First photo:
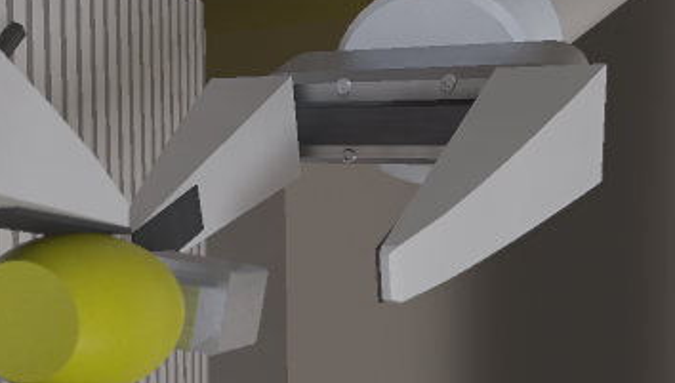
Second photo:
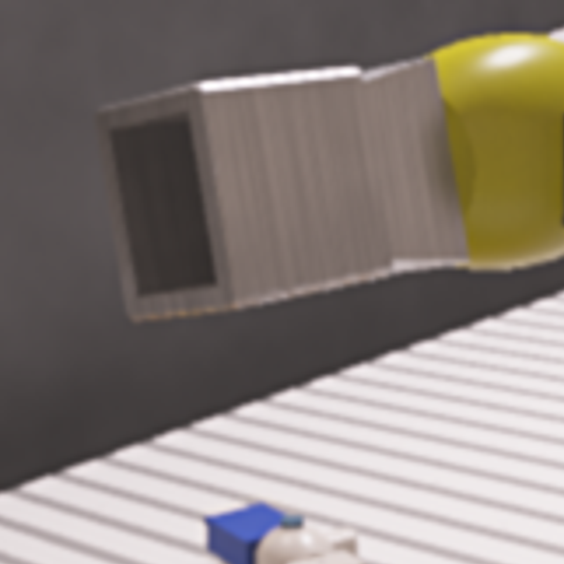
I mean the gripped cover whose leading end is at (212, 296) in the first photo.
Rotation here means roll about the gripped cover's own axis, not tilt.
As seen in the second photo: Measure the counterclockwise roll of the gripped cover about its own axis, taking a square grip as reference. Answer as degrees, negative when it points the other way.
11
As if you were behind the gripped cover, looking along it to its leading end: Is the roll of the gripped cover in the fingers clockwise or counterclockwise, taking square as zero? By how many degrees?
11° clockwise
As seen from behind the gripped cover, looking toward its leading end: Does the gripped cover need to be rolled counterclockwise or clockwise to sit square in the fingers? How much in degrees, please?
11° counterclockwise
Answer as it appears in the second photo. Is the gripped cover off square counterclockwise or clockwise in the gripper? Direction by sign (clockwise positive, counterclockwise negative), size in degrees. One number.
-11
